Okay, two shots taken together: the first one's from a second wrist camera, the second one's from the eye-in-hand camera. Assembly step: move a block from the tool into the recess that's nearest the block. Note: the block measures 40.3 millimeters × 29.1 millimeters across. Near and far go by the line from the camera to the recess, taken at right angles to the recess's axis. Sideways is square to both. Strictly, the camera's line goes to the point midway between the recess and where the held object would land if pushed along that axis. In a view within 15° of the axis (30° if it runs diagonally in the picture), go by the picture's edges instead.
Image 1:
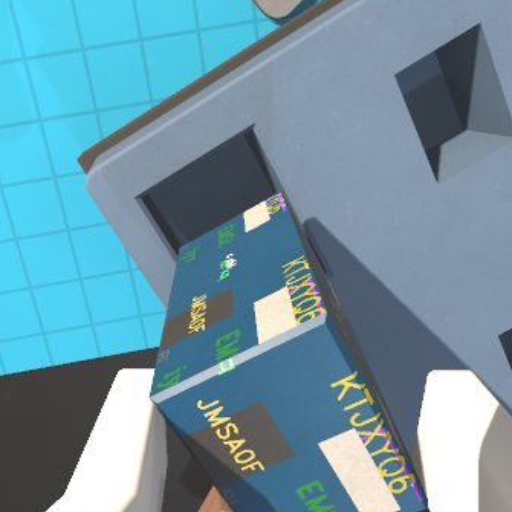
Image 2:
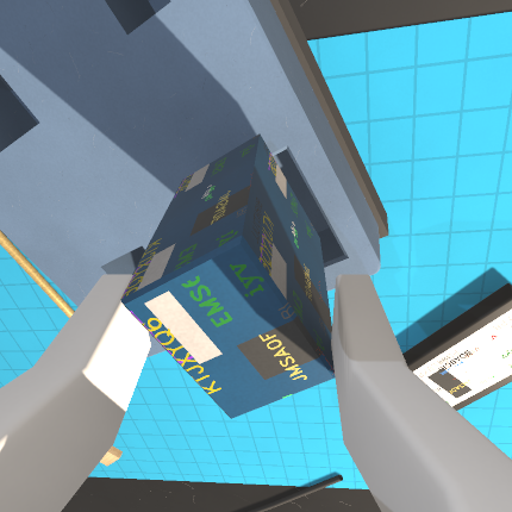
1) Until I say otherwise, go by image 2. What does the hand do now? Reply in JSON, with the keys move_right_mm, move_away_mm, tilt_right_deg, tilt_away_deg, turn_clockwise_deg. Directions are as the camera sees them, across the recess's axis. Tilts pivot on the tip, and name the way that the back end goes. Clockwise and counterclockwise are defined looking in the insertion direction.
{"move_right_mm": 9.3, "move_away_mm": 7.9, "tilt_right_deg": -6, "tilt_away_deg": 6, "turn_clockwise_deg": 0}
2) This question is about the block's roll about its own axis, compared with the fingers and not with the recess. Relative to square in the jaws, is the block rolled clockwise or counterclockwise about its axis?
Counterclockwise
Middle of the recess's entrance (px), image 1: [238, 238]
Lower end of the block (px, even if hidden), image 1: [266, 284]
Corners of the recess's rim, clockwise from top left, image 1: [140, 199], [253, 129], [328, 273], [225, 333]
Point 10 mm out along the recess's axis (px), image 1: [244, 248]
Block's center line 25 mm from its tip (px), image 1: [274, 326]
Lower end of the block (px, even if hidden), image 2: [254, 208]
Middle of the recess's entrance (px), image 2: [276, 225]
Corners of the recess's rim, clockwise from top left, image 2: [205, 193], [286, 150], [344, 256], [269, 286]
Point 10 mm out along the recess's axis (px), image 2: [272, 239]
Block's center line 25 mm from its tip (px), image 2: [249, 243]
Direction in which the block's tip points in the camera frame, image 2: [0.00, -0.58, 0.81]
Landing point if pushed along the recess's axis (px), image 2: [258, 198]
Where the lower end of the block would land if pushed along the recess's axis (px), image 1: [260, 274]
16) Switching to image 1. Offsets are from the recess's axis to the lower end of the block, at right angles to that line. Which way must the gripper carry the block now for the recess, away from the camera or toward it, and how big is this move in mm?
Toward the camera, 12.2 mm.
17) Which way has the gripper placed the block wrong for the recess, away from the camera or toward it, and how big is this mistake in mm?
Away from the camera, 12.2 mm.
